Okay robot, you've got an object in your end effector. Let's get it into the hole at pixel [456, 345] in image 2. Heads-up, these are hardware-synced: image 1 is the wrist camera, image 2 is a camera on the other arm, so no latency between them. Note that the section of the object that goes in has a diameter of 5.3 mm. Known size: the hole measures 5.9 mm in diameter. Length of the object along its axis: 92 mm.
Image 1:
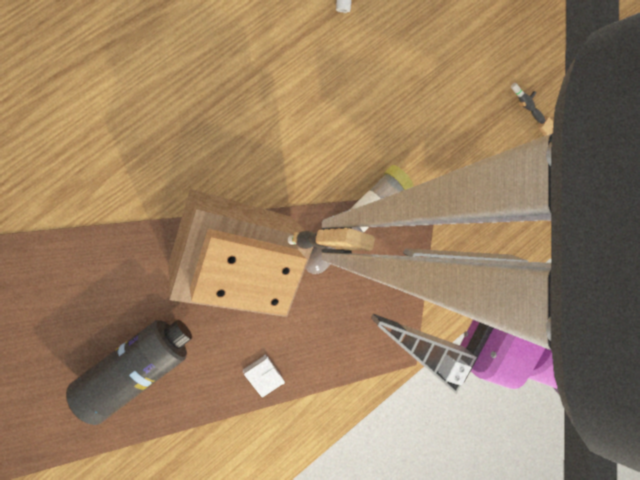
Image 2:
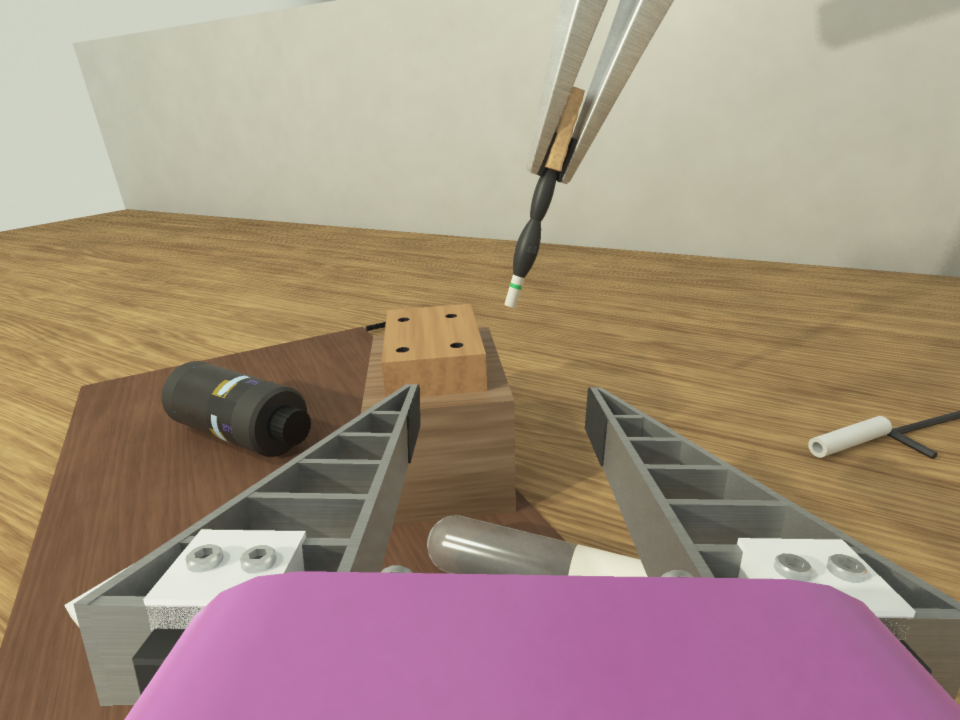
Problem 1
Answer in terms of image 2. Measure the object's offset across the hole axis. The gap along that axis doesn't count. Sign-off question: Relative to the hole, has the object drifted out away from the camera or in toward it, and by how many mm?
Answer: Out away from the camera, 12.0 mm

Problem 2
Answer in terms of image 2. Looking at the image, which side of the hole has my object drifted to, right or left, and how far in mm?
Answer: Right, 24.7 mm

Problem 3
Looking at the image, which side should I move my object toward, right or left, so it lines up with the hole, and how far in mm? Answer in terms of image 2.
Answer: Left, 24.7 mm

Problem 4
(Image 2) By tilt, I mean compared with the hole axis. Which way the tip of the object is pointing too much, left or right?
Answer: It points too much to the left.

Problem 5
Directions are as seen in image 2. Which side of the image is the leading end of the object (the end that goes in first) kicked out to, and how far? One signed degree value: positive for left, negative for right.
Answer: 18°

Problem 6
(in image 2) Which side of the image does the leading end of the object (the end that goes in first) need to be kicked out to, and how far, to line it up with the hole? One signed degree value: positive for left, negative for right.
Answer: -18°

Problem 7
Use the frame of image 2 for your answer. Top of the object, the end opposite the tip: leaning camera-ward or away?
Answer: Away

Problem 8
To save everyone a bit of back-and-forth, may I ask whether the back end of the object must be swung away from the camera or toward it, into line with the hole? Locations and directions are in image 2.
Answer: Toward
